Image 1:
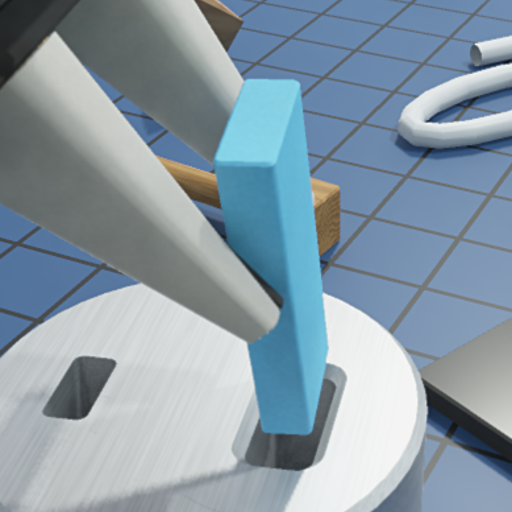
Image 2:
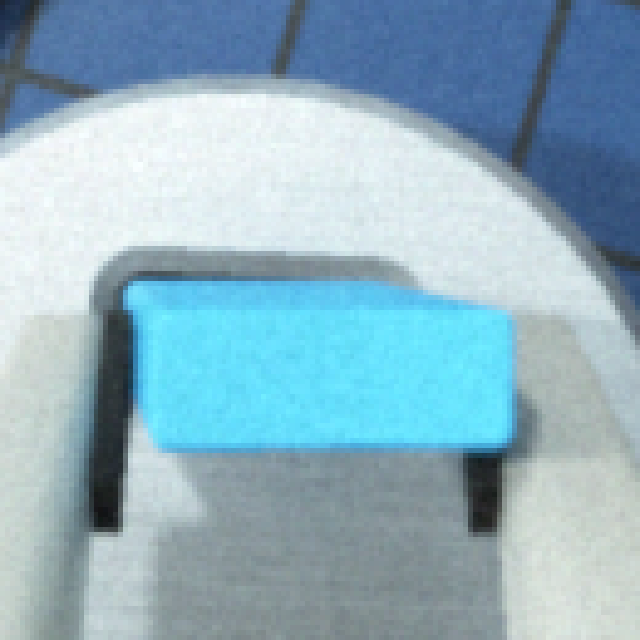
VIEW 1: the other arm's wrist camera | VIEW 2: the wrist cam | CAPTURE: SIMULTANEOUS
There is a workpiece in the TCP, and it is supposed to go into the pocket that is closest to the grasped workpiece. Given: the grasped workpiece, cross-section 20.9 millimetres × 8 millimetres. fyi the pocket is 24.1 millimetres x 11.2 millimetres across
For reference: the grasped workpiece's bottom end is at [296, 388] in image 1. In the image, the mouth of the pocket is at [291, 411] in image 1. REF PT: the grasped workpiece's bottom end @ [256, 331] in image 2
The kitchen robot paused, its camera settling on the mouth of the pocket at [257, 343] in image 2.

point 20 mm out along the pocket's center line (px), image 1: [286, 312]
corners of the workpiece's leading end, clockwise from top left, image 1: [285, 346], [327, 348], [309, 434], [264, 432]
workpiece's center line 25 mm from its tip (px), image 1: [279, 268]
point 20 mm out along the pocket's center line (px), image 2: [252, 346]
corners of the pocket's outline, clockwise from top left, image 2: [114, 268], [407, 282], [400, 420], [106, 405]
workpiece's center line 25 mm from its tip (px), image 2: [289, 351]
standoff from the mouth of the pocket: 5 mm
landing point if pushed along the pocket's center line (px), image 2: [257, 331]
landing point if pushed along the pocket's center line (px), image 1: [298, 411]

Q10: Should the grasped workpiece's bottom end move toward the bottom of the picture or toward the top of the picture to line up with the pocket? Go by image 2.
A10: down

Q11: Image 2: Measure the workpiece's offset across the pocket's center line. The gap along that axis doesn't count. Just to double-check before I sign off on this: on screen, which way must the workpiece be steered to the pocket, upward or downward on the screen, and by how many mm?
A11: Downward, 1 mm

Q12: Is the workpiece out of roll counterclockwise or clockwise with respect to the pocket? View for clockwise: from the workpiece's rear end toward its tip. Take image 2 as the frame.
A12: counterclockwise

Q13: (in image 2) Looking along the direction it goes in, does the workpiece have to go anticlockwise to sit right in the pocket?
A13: No

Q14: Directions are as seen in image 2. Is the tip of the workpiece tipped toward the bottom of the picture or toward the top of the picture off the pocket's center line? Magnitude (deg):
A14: 3° up

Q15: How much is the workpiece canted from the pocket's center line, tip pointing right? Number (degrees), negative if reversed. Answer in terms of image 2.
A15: -6

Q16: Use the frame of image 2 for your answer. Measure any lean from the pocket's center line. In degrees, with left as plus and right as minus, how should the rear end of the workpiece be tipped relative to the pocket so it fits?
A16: +6°
